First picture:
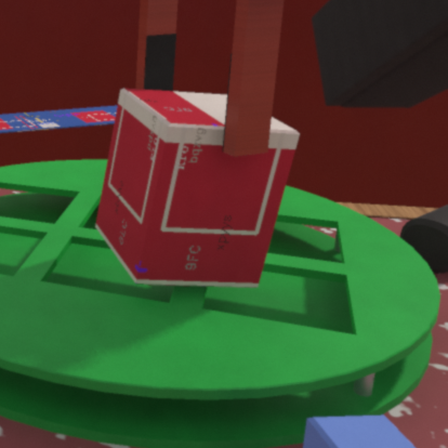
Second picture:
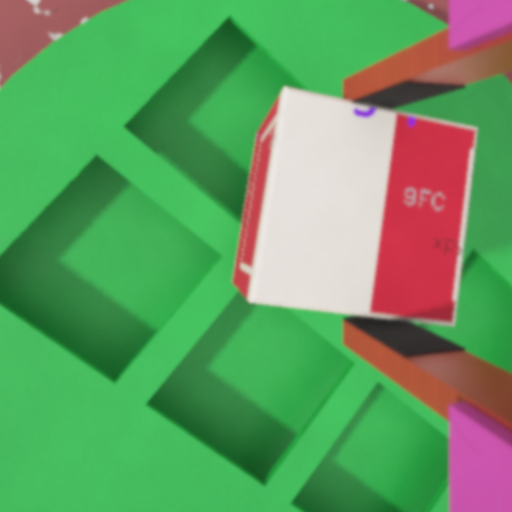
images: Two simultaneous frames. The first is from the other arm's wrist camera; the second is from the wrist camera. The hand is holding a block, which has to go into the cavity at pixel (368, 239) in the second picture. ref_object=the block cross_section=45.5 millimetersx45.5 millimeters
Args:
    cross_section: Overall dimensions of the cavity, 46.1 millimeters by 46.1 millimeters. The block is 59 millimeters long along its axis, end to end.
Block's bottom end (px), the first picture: [170, 257]
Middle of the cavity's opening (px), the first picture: [115, 265]
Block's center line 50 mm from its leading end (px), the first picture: [198, 133]
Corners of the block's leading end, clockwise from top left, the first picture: [97, 229], [199, 233], [253, 288], [136, 284]
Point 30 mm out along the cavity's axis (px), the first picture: [118, 192]
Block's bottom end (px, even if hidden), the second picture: [316, 218]
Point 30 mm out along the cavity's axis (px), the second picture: [408, 248]
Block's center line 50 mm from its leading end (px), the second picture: [360, 210]
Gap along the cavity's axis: 4.1 mm
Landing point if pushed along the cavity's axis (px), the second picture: [313, 217]
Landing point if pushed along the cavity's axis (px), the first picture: [170, 266]
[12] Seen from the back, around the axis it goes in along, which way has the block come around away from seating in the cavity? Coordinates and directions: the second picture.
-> Counterclockwise
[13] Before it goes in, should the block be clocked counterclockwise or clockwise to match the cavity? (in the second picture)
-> clockwise
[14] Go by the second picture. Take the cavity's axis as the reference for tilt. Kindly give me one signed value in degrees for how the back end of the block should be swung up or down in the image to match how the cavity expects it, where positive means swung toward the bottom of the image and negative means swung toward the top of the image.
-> +4°
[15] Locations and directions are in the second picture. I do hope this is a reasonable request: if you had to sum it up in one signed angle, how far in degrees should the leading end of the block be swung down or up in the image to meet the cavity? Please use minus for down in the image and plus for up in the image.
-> +4°
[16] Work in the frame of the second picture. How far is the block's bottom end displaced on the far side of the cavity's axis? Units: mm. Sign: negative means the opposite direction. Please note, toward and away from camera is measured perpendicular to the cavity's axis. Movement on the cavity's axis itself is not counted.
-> -20.2
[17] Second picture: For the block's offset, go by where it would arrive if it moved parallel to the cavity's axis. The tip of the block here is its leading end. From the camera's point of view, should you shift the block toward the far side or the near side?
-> The far side
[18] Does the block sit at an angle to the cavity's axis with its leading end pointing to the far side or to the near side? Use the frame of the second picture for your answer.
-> Far side
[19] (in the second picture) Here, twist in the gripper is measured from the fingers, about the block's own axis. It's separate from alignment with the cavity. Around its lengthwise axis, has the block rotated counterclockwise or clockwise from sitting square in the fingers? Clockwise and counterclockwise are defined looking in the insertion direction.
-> Clockwise
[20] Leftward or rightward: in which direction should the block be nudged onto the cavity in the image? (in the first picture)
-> Leftward
